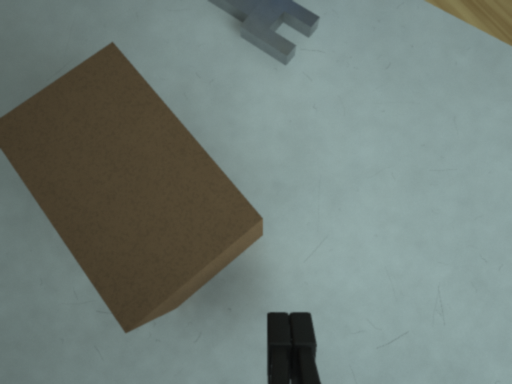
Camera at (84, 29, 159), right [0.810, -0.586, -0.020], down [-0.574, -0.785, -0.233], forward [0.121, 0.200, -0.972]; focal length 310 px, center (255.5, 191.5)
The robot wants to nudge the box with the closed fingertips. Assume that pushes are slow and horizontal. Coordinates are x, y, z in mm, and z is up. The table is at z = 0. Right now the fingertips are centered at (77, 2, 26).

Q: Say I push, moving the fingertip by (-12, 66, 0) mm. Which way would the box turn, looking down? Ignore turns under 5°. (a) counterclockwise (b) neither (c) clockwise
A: b

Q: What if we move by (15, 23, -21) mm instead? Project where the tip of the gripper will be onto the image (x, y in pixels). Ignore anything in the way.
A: (281, 262)

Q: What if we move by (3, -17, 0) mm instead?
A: (321, 367)

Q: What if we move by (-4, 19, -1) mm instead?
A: (252, 297)

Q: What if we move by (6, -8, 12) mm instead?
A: (317, 349)

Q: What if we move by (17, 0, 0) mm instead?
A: (321, 306)
